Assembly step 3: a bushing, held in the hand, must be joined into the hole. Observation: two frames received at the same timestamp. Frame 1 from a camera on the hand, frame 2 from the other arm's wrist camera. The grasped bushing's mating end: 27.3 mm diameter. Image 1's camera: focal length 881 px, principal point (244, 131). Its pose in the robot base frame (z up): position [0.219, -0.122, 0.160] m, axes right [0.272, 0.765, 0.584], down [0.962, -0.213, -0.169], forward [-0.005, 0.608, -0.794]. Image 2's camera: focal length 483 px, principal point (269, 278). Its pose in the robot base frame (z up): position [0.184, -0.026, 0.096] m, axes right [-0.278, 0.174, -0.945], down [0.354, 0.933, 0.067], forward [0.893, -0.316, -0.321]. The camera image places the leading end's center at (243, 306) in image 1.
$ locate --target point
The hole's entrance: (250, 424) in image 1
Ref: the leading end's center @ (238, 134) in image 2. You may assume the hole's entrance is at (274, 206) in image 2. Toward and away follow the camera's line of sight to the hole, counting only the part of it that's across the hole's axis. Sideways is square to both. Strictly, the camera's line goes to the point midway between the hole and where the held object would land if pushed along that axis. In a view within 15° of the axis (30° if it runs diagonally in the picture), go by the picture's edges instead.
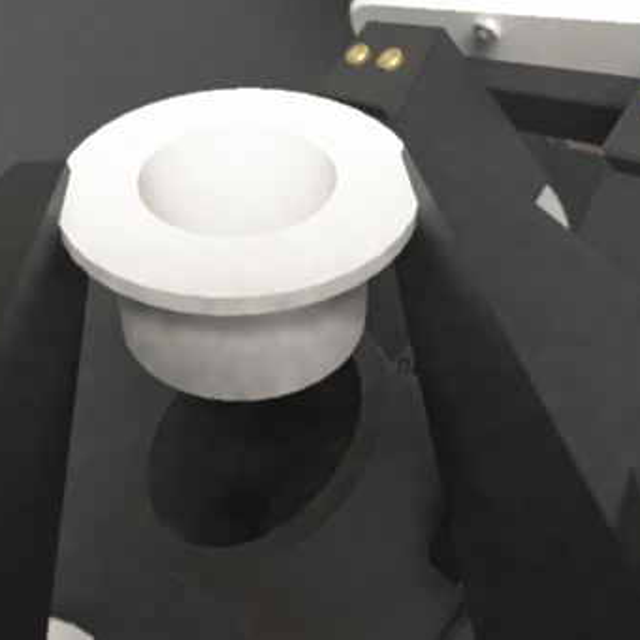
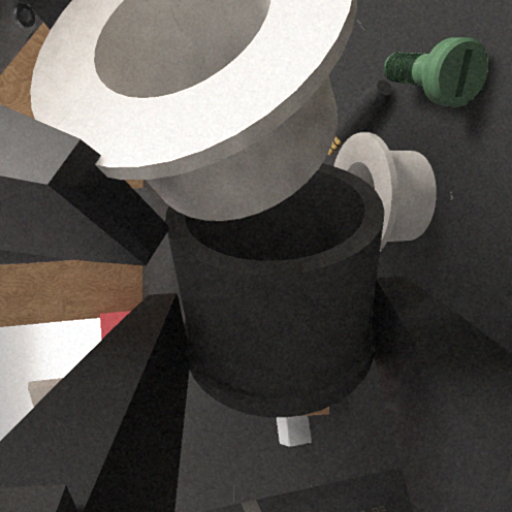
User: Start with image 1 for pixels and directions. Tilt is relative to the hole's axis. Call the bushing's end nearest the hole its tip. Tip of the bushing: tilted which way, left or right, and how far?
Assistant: 26° to the left
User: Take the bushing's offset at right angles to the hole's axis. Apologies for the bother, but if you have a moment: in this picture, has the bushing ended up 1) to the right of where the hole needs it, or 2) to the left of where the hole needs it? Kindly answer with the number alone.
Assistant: 1
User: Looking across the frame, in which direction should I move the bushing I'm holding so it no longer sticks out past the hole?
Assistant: To the left.
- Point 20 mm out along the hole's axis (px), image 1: (158, 325)
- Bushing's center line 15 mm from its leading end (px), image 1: (238, 197)
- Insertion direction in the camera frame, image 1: [0.52, 0.72, 0.47]
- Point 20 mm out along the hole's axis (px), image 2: (269, 86)
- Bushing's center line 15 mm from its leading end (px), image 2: (190, 43)
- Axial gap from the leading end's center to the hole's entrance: 16 mm
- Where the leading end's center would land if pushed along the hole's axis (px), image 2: (246, 233)
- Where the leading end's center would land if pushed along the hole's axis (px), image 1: (313, 390)
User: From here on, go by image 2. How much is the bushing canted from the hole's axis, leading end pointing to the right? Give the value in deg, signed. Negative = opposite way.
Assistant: 16
